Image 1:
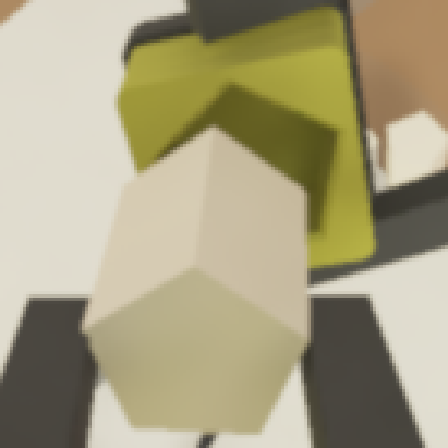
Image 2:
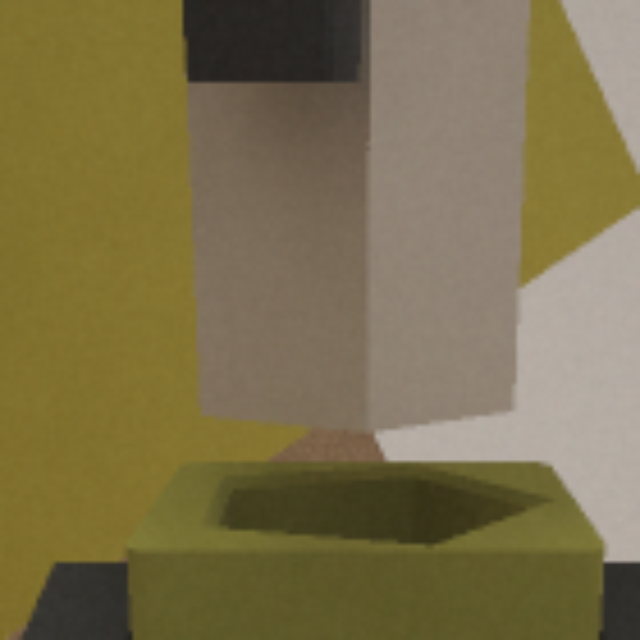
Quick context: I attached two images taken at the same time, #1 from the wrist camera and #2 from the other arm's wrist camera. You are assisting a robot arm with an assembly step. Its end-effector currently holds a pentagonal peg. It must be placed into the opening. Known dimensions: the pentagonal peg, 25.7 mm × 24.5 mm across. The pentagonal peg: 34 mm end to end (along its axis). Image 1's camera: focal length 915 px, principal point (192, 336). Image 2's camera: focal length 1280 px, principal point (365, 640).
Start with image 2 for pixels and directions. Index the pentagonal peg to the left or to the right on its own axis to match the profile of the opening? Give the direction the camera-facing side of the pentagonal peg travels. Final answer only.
Right
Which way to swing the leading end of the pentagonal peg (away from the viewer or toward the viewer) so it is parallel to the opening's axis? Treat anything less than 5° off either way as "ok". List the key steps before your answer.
If it were straight, the pentagonal peg would be seen about 81° from end-on
It's seen about 81° from end-on
Its back end leans 81 - 81 = 0°
Answer: ok
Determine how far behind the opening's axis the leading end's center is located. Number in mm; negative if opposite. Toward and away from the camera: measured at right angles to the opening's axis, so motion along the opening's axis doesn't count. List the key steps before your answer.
Image 2: leading end at (355, 405), opening at (365, 499)
Image 1: leading end at (213, 213), opening at (250, 178)
Let g be the gap along the axis, d the offset away from image 2's camera, and s the offset to the right in image 2
s ≈ -0.9 mm
In image 2 it looks 7.9 mm out along the axis: 0.98 g + 0.22 d = 7.9
In image 1 it looks -5.0 mm across the axis (right is positive): -0.97 d - 0.26 s = -5.0
Solving: g = 6.8 mm, d = 5.4 mm
Answer: 5.4
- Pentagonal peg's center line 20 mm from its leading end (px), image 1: (203, 293)
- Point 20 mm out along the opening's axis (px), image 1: (245, 251)
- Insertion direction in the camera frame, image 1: [0.08, -0.62, 0.78]
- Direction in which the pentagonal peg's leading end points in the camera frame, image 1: [0.08, -0.62, 0.78]
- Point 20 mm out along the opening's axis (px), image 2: (365, 246)
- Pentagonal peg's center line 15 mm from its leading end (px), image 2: (354, 219)
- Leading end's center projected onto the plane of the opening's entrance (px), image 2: (355, 485)
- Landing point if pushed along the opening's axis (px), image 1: (216, 190)
